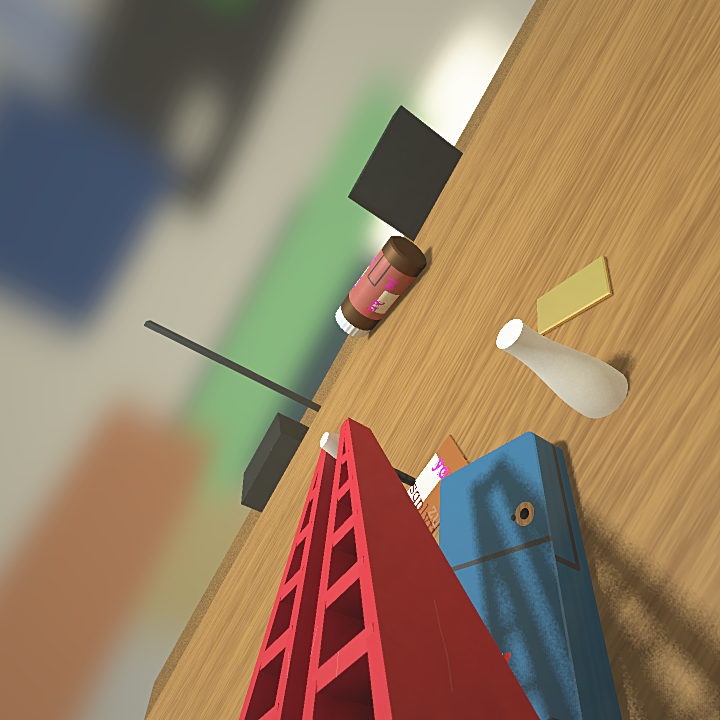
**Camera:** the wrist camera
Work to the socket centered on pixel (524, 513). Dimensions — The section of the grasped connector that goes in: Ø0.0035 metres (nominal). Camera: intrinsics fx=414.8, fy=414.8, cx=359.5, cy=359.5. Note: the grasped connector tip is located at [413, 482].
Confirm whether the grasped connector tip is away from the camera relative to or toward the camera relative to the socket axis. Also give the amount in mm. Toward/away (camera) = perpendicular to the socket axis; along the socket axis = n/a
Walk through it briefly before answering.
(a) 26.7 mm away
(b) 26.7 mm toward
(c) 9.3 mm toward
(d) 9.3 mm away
Tip at [413, 482], socket at [524, 513]
Gap along the axis ≈ 28.0 mm
Pushed straight in, it lands at [470, 509]
Its miss has a component of 51.5 px away from the camera
Scale that way ≈ 1.93 px/mm
Offset = 51.5 / 1.93 = 26.7 mm
Answer: a
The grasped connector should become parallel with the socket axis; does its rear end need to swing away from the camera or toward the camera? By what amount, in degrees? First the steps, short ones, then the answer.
If it were straight, the grasped connector would be seen about 60° from end-on
It's seen about 57° from end-on
Its rear end leans 60 - 57 = 3° toward the camera, so its tip points away from the camera
Answer: away, 3 degrees
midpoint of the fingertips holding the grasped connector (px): [345, 439]
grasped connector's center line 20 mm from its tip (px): [370, 461]
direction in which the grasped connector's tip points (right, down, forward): [0.82, 0.47, 0.33]
